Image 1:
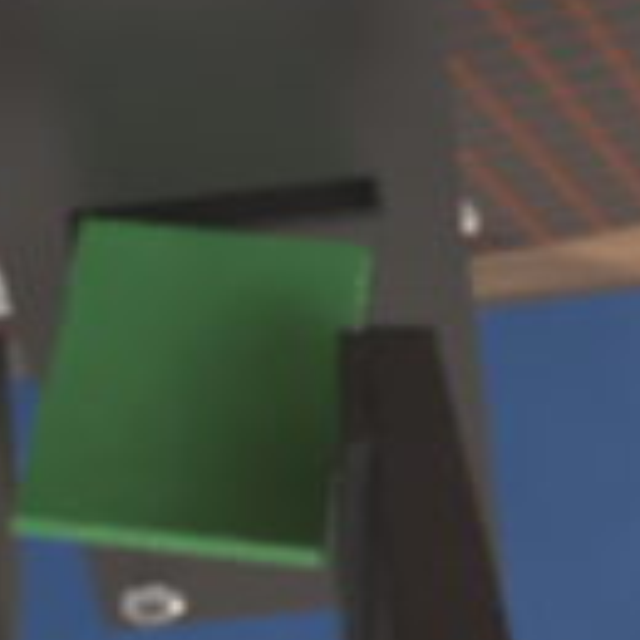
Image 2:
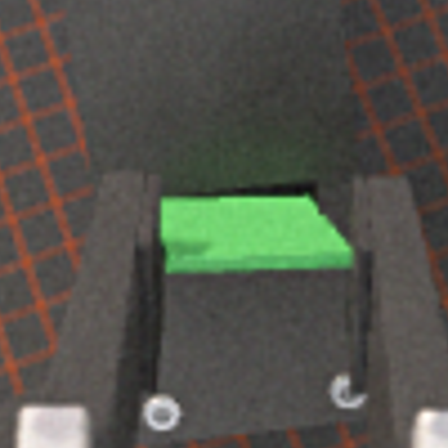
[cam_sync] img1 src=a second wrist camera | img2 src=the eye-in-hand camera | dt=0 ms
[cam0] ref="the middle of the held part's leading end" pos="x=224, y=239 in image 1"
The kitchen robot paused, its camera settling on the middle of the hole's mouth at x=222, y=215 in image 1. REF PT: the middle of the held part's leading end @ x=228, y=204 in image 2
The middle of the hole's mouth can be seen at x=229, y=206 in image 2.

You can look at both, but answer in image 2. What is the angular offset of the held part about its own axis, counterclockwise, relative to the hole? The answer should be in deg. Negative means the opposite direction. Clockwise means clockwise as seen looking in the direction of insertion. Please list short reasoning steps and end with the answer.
Across its leading end, its midline runs from x=148, y=206 to x=307, y=202
Matched to the hole, that would run from x=149, y=217 to x=306, y=191
So it's rolled about 8° clockwise
=> -8

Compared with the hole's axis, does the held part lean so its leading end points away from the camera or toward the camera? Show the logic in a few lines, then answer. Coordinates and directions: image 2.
Leading end at x=228, y=204
30 mm back along its center line: x=259, y=258
If it were straight, that would be at x=223, y=266
The difference has a component of 9.9 px toward the camera
At about 7.33 px/mm, that's 9.9 / 7.33 = 1.4 mm
Its tail end leans asin(1.4 / 30) = 3° that way, so its leading end points away from the camera
=> Away

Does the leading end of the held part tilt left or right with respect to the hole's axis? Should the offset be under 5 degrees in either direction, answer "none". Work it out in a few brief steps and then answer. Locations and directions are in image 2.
Leading end at x=228, y=204
30 mm back along its center line: x=259, y=258
If it were straight, that would be at x=223, y=266
The difference has a component of 35.0 px right
At about 7.68 px/mm, that's 35.0 / 7.68 = 4.6 mm
Its tail end leans asin(4.6 / 30) = 9° that way, so its leading end points left
=> Left
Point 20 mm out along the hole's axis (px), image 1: x=226, y=391
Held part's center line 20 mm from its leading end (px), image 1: x=189, y=421
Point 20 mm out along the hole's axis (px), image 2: x=226, y=245
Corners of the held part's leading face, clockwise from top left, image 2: x=148, y=199, x=307, y=195, x=306, y=209, x=148, y=213
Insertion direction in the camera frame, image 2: [0.00, -0.25, 0.97]
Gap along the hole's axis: 2.0 mm
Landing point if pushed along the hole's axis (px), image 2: x=228, y=200
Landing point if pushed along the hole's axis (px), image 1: x=224, y=223
